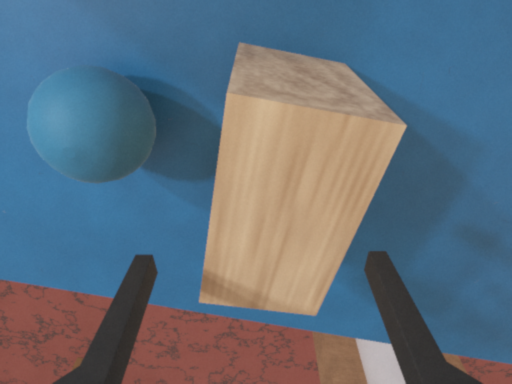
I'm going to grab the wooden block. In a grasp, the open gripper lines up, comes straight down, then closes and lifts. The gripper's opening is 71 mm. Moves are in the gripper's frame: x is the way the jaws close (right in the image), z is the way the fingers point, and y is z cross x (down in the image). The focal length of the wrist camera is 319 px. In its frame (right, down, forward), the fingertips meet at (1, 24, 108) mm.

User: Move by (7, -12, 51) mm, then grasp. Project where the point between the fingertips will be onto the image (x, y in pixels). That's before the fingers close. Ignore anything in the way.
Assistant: (274, 158)

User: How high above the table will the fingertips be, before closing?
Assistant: 23 mm

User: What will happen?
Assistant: It's held firmly, and lifts cleanly.

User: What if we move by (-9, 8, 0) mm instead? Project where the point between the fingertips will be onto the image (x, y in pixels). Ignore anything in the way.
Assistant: (235, 278)

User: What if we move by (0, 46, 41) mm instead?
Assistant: (260, 266)

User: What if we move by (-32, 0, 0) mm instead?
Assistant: (165, 264)

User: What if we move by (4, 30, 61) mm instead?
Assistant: (267, 218)
